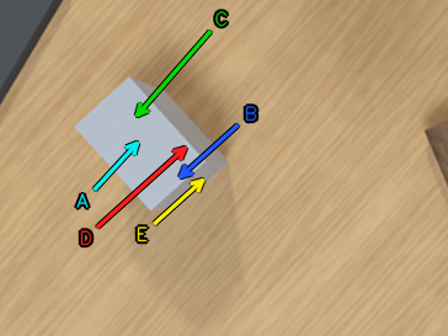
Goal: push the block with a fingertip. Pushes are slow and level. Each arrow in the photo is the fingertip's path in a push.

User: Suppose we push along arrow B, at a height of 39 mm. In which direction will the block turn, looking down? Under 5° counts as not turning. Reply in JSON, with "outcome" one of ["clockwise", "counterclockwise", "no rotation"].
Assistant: {"outcome": "clockwise"}
